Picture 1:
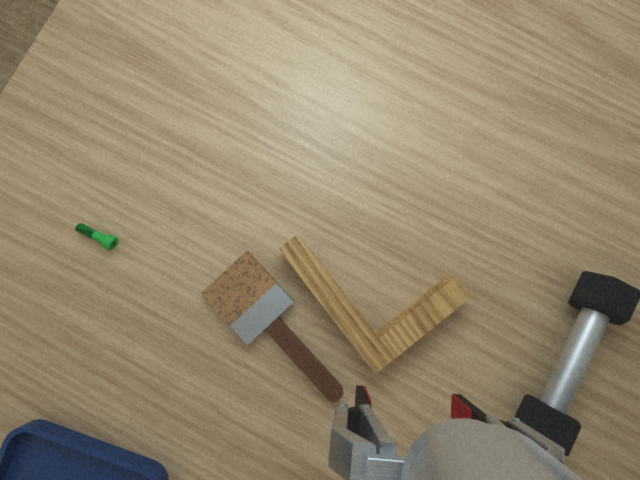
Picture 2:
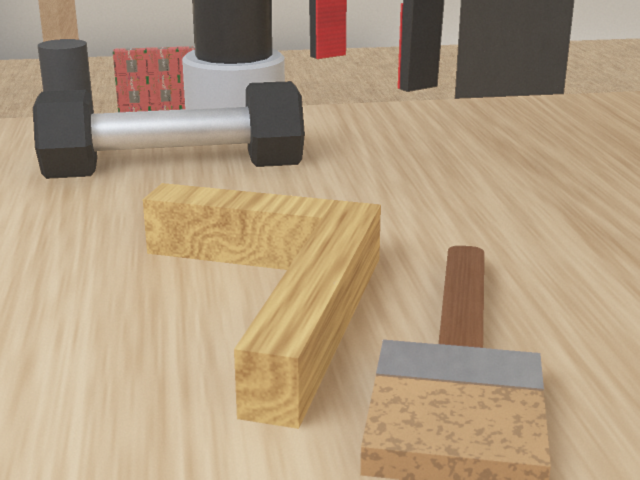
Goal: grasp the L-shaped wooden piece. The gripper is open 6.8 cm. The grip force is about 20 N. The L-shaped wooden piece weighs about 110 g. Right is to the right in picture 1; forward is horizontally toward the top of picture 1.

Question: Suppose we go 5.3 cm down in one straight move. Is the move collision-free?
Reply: Yes.
